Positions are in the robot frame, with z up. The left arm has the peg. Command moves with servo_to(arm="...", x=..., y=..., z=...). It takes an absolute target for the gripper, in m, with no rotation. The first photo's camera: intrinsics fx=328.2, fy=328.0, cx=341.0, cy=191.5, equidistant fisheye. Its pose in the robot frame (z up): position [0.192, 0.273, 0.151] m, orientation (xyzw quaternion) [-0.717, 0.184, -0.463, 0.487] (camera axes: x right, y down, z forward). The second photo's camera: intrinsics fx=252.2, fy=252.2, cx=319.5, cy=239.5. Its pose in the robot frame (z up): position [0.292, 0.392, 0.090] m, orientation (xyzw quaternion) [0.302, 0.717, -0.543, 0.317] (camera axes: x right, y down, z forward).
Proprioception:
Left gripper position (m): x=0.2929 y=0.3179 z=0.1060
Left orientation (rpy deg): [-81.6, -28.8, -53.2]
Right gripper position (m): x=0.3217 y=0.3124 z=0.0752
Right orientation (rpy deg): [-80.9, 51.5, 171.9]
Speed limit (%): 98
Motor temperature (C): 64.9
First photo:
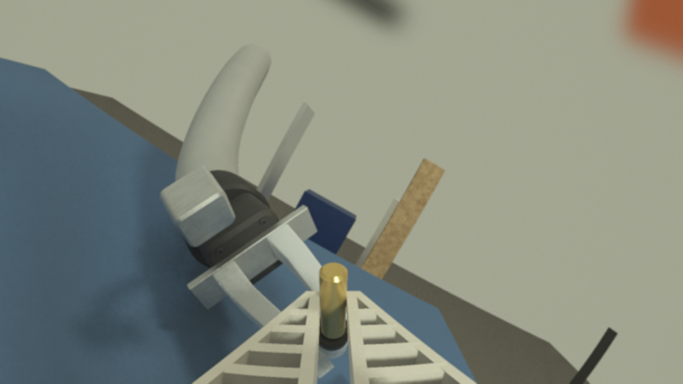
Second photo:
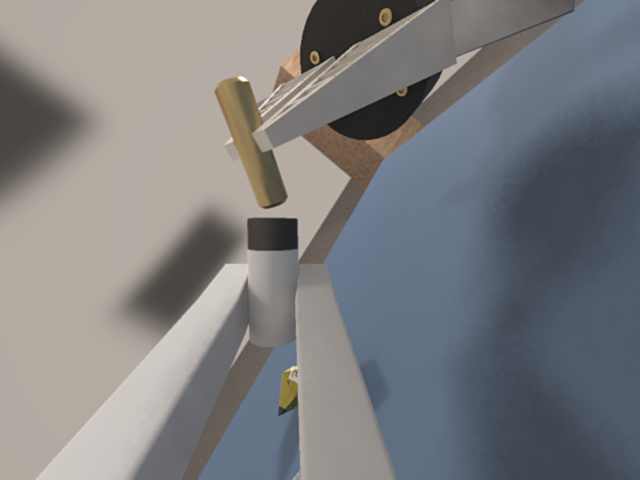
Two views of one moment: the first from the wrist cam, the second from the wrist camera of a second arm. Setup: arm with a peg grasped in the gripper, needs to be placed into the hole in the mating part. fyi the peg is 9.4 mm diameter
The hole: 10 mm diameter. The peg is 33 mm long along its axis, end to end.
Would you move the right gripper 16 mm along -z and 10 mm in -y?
servo_to(arm="right", x=0.3217, y=0.3024, z=0.0592)
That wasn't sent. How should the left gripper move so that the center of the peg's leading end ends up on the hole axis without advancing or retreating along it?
servo_to(arm="left", x=0.2930, y=0.3192, z=0.1065)
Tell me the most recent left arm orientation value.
[-81.6, -28.8, -53.2]
